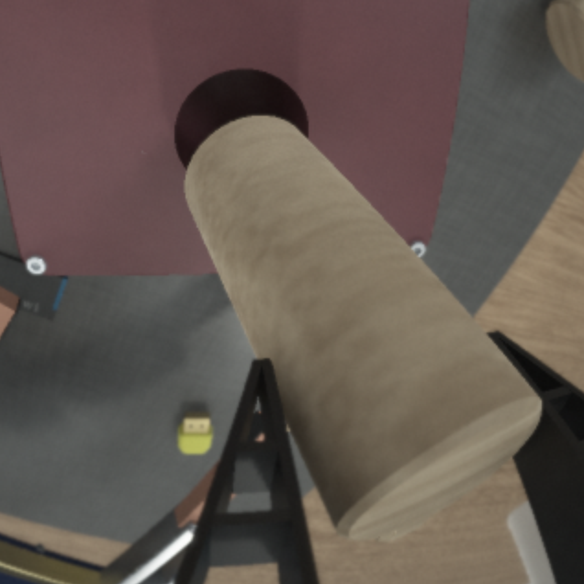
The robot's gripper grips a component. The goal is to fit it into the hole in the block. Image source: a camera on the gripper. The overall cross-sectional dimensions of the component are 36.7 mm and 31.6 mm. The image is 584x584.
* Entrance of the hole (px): (242, 134)
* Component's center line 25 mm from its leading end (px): (291, 238)
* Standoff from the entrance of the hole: 10.6 mm
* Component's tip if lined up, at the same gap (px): (247, 152)
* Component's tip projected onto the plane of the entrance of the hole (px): (243, 156)
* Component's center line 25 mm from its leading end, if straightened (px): (263, 233)

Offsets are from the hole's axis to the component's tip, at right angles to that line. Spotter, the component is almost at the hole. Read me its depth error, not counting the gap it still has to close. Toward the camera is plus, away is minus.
-5.9 mm

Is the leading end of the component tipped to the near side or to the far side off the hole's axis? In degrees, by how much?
8° to the near side

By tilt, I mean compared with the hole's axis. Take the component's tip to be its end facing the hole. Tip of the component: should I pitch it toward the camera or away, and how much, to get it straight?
Away, 8°

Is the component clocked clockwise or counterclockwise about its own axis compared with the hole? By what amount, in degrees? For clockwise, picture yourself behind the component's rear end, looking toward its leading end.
0°

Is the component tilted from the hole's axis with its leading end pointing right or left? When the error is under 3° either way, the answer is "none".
Left

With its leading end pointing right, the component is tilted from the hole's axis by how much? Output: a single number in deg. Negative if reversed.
-12
